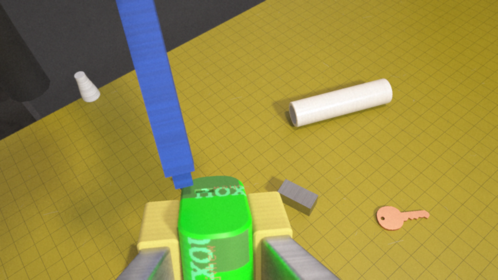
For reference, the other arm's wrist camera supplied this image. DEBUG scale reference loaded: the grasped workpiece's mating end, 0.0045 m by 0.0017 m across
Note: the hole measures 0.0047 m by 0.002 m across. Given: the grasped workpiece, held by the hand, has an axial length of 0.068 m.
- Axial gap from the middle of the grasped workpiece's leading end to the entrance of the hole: 4 mm
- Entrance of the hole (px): (204, 190)
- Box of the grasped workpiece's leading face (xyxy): [175, 182, 193, 189]
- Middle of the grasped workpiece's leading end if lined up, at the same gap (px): (203, 177)
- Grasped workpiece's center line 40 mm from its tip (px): (140, 17)
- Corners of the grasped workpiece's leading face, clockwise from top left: (175, 186), (193, 182), (193, 185), (175, 189)
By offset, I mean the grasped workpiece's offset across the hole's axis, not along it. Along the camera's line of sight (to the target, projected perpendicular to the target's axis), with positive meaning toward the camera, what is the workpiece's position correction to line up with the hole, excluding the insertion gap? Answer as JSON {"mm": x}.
{"mm": -4}
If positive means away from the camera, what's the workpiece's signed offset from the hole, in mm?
-4 mm
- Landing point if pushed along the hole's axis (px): (185, 199)
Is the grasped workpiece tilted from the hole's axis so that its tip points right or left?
Right
